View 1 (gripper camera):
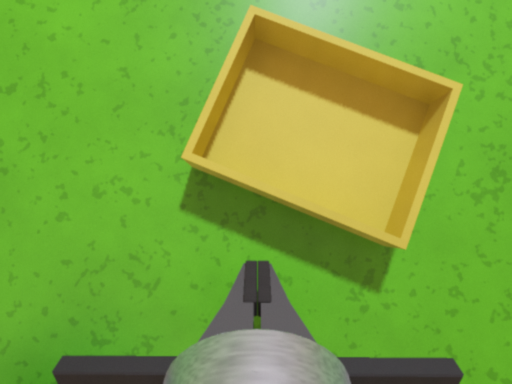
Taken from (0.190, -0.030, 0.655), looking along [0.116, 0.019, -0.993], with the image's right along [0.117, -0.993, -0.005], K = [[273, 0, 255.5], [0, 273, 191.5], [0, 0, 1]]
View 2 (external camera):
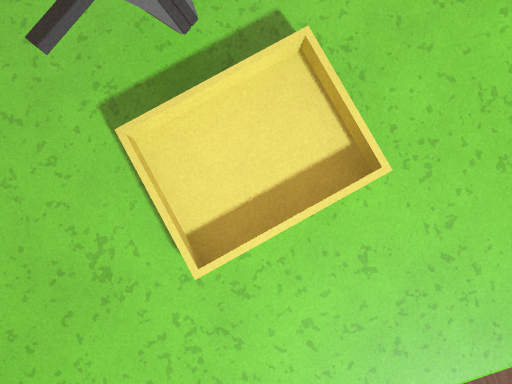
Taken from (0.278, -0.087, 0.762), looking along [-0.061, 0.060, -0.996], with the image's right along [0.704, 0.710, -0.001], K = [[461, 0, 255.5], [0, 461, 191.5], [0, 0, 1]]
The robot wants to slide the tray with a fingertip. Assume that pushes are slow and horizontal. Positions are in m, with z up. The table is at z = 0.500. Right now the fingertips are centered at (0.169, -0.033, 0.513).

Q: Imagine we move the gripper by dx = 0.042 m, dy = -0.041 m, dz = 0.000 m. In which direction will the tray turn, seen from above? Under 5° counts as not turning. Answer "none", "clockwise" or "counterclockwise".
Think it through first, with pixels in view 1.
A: The push goes from (257, 267) to (345, 195).
In view 1, it goes mostly right.
The center of mass is at (317, 130). Projected to the push's height, it's at (319, 126).
The push's line passes below the center of mass.
Pushing right, below the center of mass, turns it counterclockwise.
Answer: counterclockwise

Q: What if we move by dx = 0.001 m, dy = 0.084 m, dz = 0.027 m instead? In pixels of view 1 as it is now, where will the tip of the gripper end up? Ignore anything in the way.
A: (55, 249)
